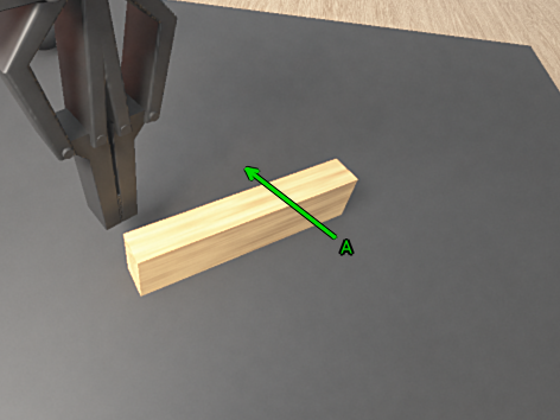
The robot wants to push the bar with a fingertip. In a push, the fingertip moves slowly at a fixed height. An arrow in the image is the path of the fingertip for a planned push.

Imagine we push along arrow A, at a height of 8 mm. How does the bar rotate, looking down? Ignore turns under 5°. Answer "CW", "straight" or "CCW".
CCW
